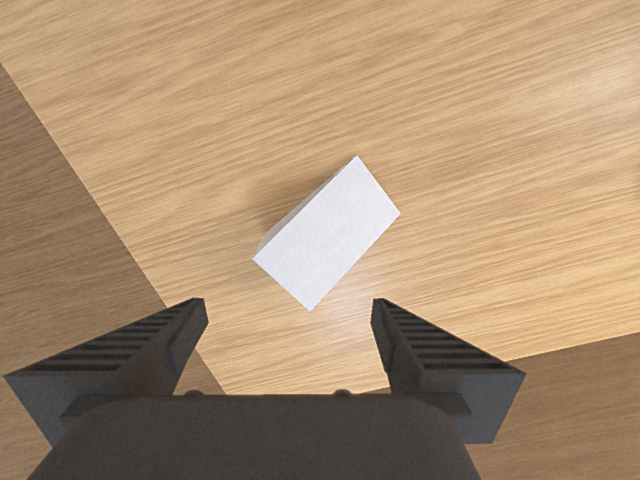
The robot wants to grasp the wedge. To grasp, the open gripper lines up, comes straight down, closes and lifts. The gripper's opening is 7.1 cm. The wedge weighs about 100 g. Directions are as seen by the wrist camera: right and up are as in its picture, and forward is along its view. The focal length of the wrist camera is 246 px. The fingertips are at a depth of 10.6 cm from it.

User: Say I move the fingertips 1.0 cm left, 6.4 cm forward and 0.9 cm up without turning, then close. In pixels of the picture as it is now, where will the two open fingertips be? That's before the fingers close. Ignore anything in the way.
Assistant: [234, 270] and [337, 271]

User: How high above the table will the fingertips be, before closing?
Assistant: 3.2 cm

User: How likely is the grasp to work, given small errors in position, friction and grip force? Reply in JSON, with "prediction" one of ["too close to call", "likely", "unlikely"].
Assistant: {"prediction": "unlikely"}

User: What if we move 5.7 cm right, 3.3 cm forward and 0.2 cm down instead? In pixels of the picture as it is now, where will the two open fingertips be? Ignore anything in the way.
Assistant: [334, 297] and [458, 298]

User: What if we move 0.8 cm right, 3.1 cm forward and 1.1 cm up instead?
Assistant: [247, 274] and [374, 275]

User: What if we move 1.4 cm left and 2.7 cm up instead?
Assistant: [173, 247] and [338, 248]

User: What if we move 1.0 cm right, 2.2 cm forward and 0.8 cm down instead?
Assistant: [246, 313] and [382, 313]

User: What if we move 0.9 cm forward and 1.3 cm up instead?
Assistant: [216, 277] and [367, 277]

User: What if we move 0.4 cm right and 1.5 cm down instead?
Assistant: [217, 345] and [381, 344]

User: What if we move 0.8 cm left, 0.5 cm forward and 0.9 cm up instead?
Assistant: [195, 286] and [352, 287]

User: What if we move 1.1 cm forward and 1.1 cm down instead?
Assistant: [217, 326] and [366, 326]
